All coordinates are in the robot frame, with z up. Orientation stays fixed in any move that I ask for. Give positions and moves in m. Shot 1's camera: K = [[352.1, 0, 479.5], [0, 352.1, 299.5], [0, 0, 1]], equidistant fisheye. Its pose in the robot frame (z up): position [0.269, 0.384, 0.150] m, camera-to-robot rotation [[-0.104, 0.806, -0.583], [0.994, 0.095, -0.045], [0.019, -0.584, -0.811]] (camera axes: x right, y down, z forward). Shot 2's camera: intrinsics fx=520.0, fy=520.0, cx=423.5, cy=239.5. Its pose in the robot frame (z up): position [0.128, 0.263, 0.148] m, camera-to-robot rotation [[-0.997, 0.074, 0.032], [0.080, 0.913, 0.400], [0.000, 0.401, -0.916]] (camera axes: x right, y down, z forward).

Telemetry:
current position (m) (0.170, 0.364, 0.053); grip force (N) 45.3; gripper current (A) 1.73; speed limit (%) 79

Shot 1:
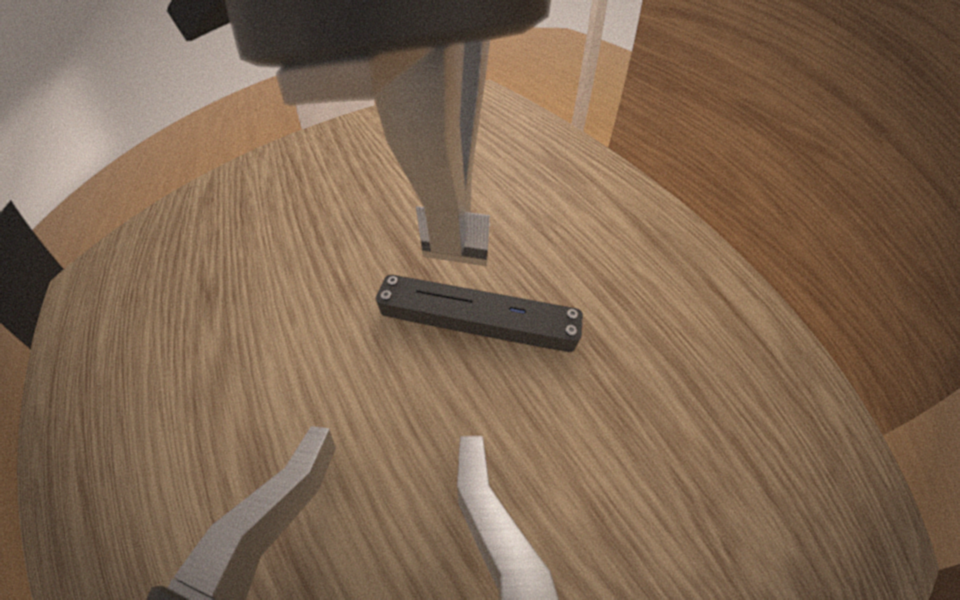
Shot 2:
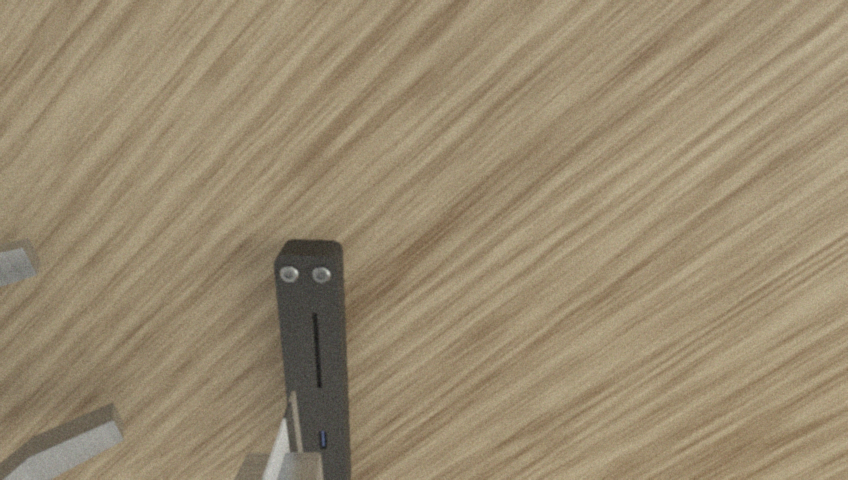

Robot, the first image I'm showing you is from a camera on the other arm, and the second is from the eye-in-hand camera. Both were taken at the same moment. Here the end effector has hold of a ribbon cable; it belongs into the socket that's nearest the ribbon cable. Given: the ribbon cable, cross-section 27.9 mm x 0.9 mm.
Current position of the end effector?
(0.170, 0.364, 0.053)

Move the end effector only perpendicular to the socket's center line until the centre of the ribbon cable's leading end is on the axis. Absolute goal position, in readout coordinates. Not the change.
(0.169, 0.358, 0.053)

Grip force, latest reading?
45.3 N

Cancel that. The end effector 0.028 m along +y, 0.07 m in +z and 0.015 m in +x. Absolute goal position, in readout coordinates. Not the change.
(0.185, 0.392, 0.123)
